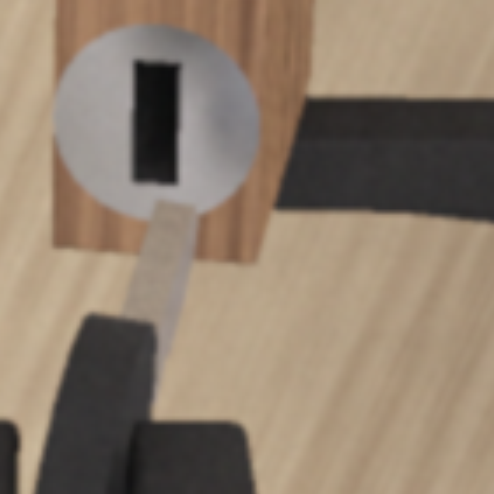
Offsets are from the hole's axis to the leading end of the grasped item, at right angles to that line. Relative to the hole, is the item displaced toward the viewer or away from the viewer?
Away from the viewer
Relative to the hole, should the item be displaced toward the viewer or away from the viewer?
Toward the viewer
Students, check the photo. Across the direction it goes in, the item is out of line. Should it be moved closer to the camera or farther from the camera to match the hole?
Closer
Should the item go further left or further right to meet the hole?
left
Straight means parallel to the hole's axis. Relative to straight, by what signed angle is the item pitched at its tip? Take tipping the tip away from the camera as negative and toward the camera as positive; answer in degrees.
+7°
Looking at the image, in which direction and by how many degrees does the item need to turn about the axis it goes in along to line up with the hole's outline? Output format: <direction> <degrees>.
counterclockwise 5
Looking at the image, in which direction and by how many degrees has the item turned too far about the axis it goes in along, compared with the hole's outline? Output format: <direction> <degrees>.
clockwise 5
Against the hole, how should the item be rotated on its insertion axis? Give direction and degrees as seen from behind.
Anticlockwise 5°
